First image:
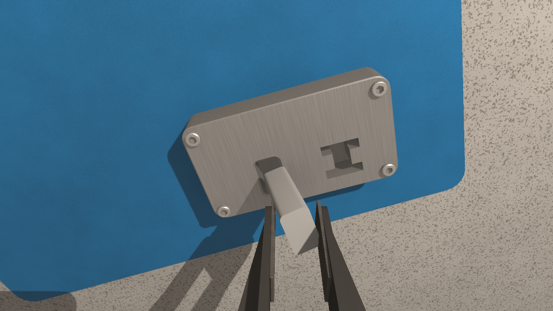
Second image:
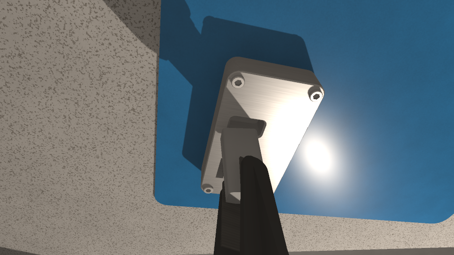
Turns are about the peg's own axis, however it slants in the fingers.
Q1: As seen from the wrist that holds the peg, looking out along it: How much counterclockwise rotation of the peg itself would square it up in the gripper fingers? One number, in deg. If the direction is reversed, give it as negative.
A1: -20
